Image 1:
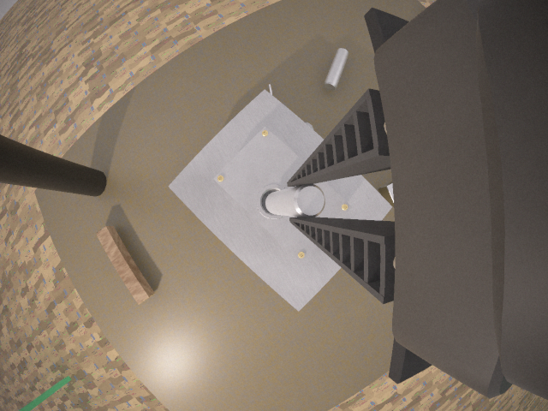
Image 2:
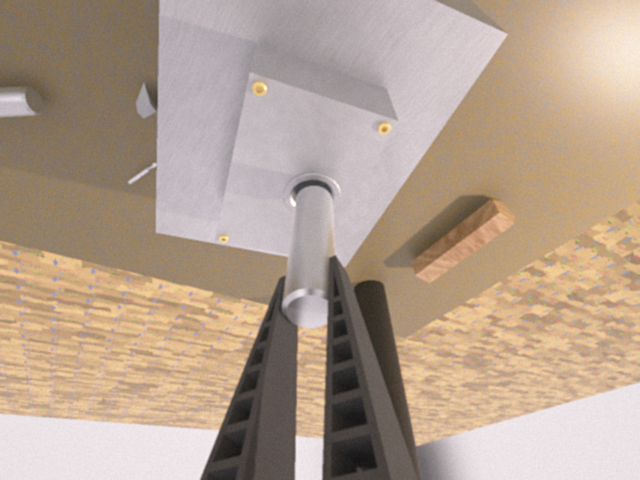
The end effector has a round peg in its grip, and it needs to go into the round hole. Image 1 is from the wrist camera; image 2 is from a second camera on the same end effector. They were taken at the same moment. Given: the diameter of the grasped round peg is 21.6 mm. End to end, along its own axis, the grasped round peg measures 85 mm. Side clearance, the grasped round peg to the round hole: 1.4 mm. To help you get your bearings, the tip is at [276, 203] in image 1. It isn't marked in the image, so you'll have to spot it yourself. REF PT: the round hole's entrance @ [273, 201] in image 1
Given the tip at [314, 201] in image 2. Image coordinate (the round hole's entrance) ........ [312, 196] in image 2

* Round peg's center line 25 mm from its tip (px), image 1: [283, 202]
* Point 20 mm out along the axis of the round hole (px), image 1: [274, 199]
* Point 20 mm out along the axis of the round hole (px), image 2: [313, 220]
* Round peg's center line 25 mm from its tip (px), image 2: [313, 224]
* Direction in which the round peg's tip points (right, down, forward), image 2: [0.01, -0.58, 0.82]
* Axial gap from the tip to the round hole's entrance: 7 mm
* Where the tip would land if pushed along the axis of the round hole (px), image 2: [313, 193]
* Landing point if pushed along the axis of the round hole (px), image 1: [276, 203]
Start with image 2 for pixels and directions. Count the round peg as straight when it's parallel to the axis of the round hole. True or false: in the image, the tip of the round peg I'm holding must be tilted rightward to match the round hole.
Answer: False
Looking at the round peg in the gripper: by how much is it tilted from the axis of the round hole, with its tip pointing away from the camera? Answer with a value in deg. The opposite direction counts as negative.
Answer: 14
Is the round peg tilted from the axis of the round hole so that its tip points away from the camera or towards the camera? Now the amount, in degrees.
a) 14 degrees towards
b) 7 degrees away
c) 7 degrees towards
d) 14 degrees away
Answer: d
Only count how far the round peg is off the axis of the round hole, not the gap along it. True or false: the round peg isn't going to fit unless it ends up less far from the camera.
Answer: False
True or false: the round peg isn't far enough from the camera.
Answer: True
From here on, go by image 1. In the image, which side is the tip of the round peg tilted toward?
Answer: Left
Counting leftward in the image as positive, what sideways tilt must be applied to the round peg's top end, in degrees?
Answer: 14°
